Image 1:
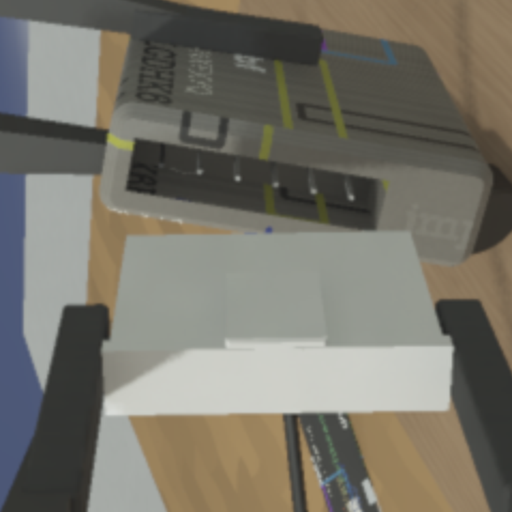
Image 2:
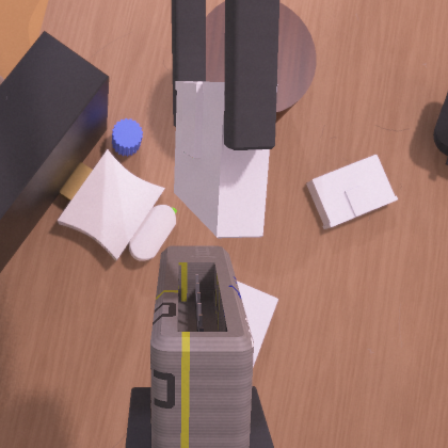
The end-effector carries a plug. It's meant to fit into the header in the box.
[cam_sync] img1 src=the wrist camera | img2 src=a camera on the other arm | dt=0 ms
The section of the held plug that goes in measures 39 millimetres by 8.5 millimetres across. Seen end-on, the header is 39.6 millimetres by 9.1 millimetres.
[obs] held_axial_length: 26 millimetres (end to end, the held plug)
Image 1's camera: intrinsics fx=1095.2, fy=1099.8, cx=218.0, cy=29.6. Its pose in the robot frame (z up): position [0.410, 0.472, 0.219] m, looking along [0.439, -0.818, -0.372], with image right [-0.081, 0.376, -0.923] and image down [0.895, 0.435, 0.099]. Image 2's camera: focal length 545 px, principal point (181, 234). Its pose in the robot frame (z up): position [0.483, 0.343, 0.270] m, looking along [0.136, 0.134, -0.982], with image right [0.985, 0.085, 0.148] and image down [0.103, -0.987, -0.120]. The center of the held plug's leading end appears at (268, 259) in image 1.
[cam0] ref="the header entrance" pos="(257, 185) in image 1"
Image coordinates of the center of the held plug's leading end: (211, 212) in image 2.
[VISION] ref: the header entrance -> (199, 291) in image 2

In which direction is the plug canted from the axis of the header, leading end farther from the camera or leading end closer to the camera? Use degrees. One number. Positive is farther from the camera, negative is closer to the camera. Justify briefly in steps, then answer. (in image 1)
If it were straight, the plug would be seen about 31° from end-on
It's seen about 32° from end-on
Its tail end leans 32 - 31 = 1° farther from the camera, so its leading end points closer to the camera
Answer: -1
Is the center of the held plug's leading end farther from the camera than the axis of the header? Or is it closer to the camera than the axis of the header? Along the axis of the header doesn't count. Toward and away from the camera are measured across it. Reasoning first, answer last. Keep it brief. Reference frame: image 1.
Image 1: leading end at (268, 259), header at (257, 185)
Image 2: leading end at (211, 212), header at (199, 291)
Let g be the gap along the axis, d the offset away from image 1's camera, and s the offset to the right in image 1
s ≈ 0.6 mm
In image 1 it looks 10.1 mm out along the axis: 0.45 g + 0.89 d = 10.1
In image 2 it looks 16.6 mm out along the axis: 0.93 g + 0.11 d + 0.35 s = 16.6
Solving: g = 17.3 mm, d = 2.6 mm
Answer: farther
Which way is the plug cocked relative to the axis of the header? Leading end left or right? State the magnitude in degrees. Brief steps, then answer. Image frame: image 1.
Leading end at (268, 259)
20 mm back along its center line: (274, 347)
If it were straight, that would be at (276, 344)
The difference has a component of 1.7 px left
At about 8.2 px/mm, that's 1.7 / 8.2 = 0.2 mm
Its tail end leans asin(0.2 / 20) = 1° that way, so its leading end points right
Answer: right, 1°
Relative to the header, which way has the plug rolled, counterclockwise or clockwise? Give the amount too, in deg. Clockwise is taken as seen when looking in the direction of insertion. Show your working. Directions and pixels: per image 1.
Across its leading end, its midline runs from (128, 261) to (408, 256)
Matched to the header, that would run from (129, 236) to (404, 281)
So it's rolled about 12° counterclockwise
Answer: counterclockwise, 12°
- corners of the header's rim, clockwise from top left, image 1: (134, 137), (389, 180), (375, 232), (125, 191)
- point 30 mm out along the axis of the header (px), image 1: (266, 293)
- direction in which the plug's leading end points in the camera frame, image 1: [0.00, -0.34, 0.94]
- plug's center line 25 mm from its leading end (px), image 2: (217, 89)
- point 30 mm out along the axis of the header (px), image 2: (201, 151)
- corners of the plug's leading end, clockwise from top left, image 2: (173, 193), (207, 193), (262, 237), (216, 238)
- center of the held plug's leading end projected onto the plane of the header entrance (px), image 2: (209, 289)
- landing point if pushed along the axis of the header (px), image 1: (262, 201)
